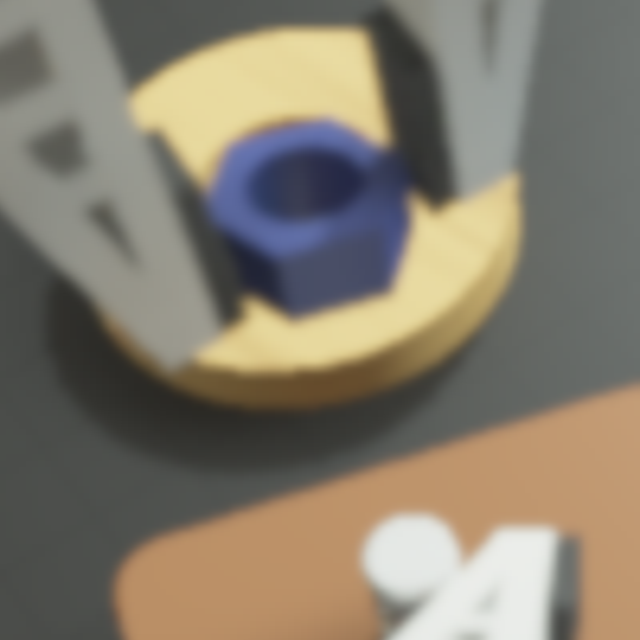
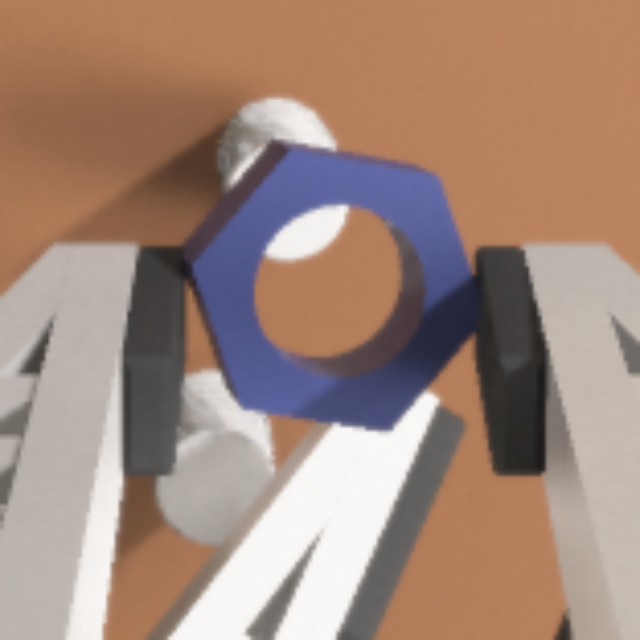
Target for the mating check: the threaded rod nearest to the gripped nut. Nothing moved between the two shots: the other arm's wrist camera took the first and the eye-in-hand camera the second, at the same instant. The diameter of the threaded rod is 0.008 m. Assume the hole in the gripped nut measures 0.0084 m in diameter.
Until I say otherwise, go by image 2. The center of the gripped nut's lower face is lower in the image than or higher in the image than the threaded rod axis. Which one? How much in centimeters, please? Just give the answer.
higher, 0.46 cm
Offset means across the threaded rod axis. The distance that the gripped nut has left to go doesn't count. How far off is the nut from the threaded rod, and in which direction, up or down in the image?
4.6 mm up
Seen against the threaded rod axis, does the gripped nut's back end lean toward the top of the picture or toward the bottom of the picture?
up
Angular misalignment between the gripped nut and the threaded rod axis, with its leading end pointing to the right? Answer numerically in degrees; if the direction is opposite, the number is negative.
-5
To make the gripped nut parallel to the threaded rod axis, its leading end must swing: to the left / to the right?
right
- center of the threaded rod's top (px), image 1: (409, 554)
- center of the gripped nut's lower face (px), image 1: (318, 256)
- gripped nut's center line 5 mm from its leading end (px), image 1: (308, 203)
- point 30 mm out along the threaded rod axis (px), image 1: (362, 348)
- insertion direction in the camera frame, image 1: [0.01, 0.55, 0.83]
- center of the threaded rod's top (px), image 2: (285, 201)
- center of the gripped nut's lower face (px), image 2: (319, 274)
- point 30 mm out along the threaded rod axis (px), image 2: (313, 330)
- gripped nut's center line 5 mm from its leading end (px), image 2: (334, 287)
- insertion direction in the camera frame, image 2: [-0.05, -0.19, 0.98]
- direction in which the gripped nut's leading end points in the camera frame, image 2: [-0.14, -0.06, 0.99]
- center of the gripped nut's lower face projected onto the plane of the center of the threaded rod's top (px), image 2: (284, 129)
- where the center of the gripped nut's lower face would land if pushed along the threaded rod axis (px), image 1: (382, 517)
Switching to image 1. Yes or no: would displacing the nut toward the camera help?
Yes
